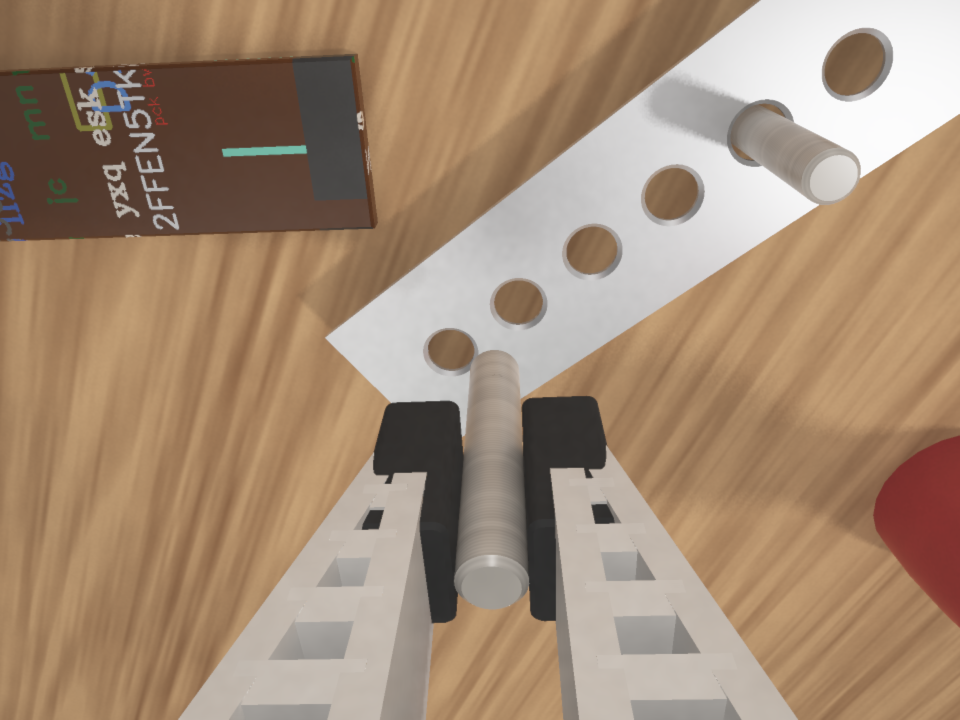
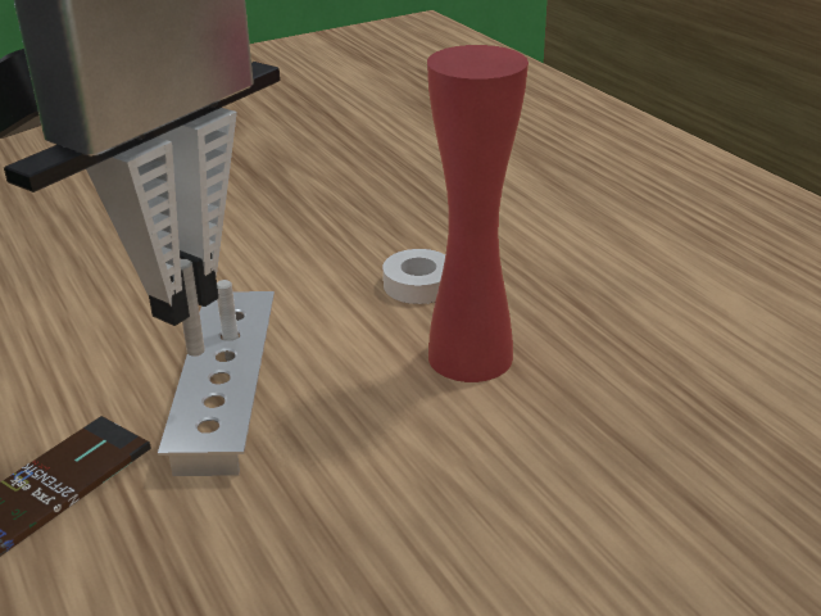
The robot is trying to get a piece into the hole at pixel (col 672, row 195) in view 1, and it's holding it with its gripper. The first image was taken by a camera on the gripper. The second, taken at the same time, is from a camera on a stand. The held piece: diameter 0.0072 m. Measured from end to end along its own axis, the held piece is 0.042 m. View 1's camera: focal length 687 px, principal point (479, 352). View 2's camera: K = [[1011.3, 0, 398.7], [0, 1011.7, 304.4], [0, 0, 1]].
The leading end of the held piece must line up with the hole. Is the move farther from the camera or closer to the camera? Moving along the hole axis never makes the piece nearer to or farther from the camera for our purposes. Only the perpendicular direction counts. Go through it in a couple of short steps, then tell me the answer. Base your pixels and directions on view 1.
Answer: View 1: tip at (494, 368), hole at (672, 195)
View 2: tip at (196, 352), hole at (225, 355)
Let g be the gap along the axis, d the offset away from view 1's camera, and s the offset to the right in view 1
s ≈ -34.0 mm
In view 1 it looks 3.9 mm out along the axis: 0.36 g + 0.86 d + 0.36 s = 3.9
In view 2 it looks 2.7 mm out along the axis: 0.82 g - 0.3 d + 0.48 s = 2.7
Solving: g = 26.1 mm, d = 7.9 mm
Answer: closer

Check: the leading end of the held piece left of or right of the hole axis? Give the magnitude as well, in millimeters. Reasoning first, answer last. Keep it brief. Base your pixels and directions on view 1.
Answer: Tip at (494, 368), hole at (672, 195)
Gap along the axis ≈ 26.1 mm
Pushed straight in, it lands at (495, 296)
Its miss has a component of 197.9 px left
Scale that way ≈ 5.83 px/mm
Offset = 197.9 / 5.83 = 33.9 mm
Answer: left, 33.9 mm
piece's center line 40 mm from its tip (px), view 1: (491, 575)
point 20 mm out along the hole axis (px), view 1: (703, 235)
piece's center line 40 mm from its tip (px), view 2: (182, 266)
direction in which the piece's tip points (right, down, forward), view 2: [0.02, 0.84, 0.54]
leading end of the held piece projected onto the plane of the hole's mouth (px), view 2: (204, 403)
